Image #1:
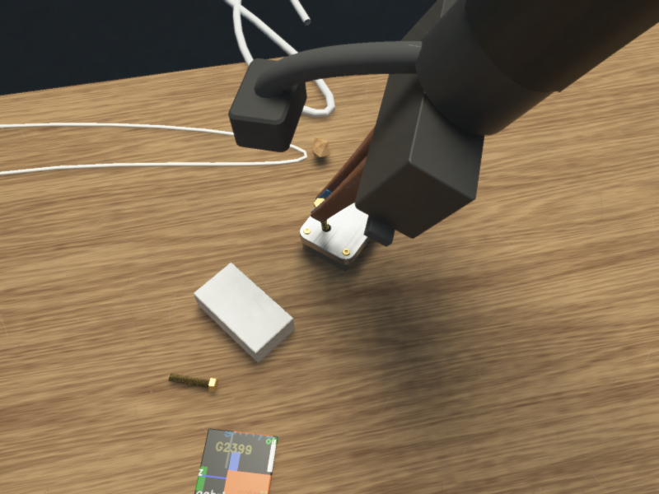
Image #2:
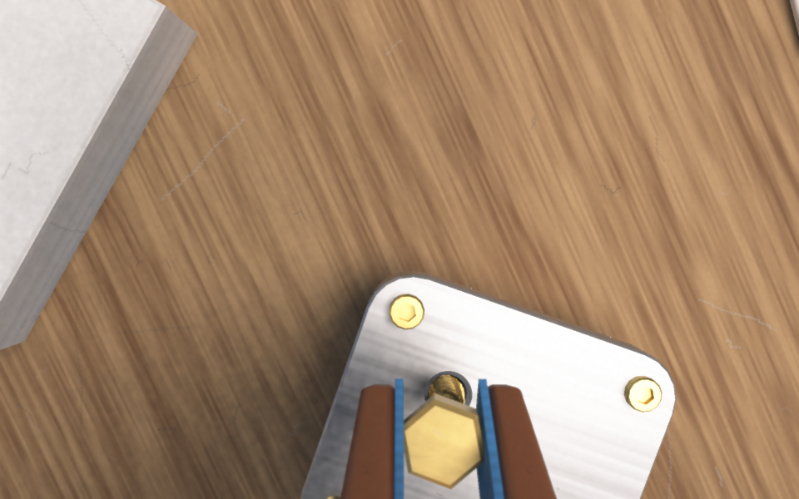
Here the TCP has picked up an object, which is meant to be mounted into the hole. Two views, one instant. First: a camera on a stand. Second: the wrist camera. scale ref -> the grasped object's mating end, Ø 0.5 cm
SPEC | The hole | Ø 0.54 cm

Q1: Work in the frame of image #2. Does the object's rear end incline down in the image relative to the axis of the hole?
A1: No
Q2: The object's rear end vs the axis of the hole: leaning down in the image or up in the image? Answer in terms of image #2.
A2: Up
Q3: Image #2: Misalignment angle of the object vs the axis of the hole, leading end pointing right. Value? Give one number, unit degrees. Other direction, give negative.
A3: 4
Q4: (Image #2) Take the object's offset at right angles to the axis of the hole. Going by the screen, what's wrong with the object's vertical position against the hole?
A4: It's high
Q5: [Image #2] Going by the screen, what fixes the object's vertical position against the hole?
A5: Bring it lower
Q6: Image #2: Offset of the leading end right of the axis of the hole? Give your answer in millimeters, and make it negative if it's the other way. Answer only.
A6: 0
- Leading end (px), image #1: [325, 226]
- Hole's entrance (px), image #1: [326, 227]
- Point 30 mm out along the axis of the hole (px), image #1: [326, 201]
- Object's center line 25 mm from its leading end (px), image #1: [320, 206]
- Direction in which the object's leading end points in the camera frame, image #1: [0.10, 0.48, 0.87]
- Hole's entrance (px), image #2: [448, 394]
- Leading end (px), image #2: [446, 392]
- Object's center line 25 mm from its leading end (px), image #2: [443, 434]
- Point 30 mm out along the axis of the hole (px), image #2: [468, 472]
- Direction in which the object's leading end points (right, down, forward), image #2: [0.08, 0.02, 1.00]
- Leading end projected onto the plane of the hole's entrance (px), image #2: [445, 389]
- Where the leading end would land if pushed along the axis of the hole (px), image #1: [325, 228]
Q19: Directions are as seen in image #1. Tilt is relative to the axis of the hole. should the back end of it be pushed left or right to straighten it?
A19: right
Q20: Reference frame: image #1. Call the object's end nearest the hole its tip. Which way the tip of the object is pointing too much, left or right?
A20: It points too much to the right.
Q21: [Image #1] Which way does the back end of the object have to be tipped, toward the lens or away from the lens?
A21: Away from the lens
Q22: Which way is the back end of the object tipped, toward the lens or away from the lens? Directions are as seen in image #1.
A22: Toward the lens
